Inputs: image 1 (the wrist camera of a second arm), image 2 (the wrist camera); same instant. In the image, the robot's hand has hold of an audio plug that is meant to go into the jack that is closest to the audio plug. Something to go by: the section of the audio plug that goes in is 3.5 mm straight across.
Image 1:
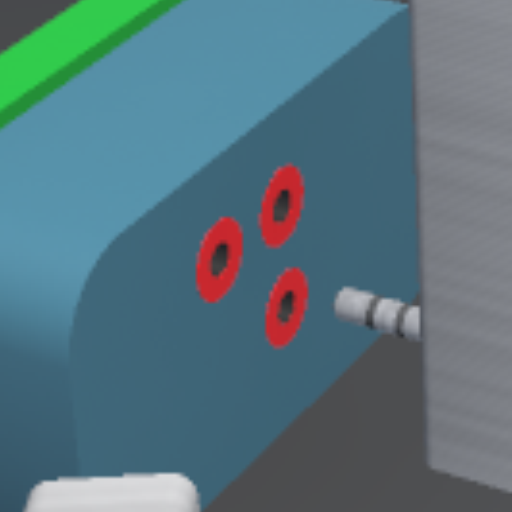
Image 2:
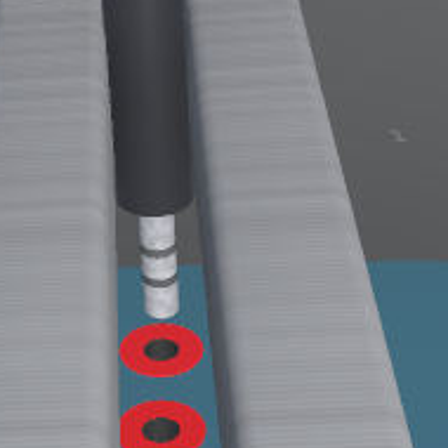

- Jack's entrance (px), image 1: [286, 307]
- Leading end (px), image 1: [339, 302]
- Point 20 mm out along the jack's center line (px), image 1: [449, 353]
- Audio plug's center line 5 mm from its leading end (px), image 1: [380, 313]
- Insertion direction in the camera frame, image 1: [-0.86, -0.25, 0.44]
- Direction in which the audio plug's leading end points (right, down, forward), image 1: [-0.86, -0.25, 0.44]
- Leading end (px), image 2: [162, 311]
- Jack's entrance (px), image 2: [161, 349]
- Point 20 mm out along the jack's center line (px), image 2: [151, 187]
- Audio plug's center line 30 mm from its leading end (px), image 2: [146, 51]
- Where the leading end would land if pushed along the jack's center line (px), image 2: [165, 367]
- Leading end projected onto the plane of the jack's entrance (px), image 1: [283, 287]
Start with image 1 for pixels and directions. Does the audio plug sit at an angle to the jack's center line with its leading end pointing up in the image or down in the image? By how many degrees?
0 deg
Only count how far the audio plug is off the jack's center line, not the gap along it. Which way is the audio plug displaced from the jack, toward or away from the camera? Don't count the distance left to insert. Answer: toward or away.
toward
